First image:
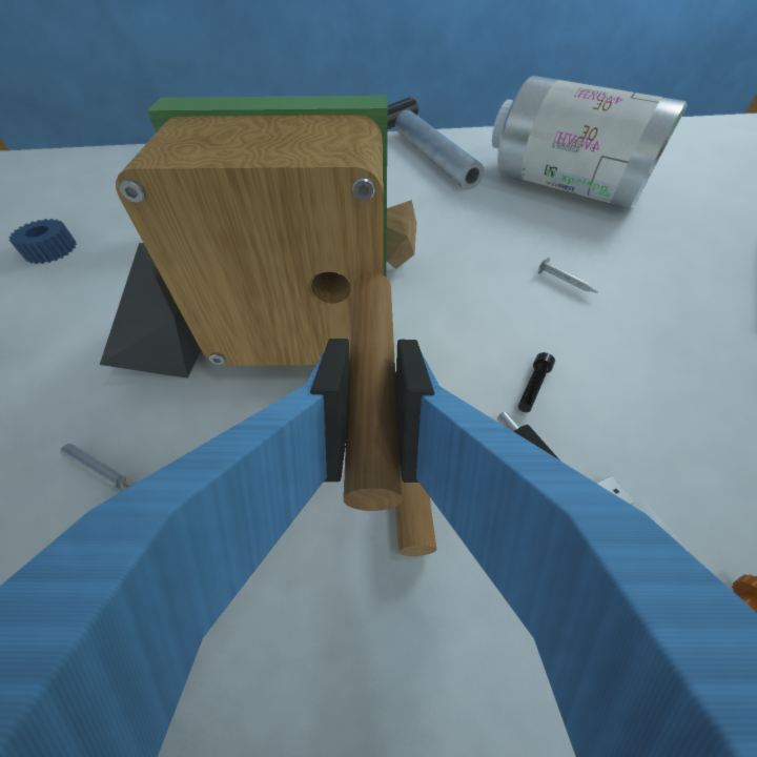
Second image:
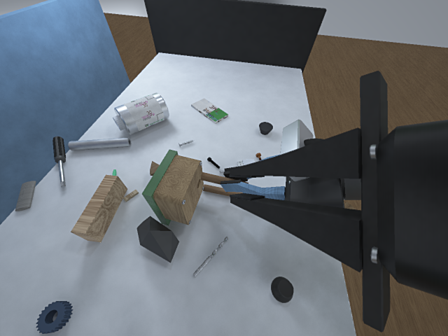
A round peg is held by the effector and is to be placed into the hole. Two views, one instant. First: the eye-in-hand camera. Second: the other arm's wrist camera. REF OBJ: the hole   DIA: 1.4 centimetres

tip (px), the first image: (371, 288)
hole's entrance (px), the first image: (330, 290)
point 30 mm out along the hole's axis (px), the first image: (323, 352)
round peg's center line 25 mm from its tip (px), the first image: (372, 339)
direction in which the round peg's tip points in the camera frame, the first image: [-0.01, -0.78, 0.63]
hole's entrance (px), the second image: (199, 183)
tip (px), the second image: (202, 176)
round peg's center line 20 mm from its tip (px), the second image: (213, 178)
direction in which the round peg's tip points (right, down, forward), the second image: [-0.97, -0.22, 0.12]
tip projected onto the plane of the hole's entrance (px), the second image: (201, 176)
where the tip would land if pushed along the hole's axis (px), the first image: (371, 287)
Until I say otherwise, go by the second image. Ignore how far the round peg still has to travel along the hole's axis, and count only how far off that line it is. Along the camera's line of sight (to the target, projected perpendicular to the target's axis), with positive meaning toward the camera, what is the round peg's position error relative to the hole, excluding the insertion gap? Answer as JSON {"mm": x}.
{"mm": -7}
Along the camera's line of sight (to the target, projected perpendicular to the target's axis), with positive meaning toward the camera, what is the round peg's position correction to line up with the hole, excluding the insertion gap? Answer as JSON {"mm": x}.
{"mm": 7}
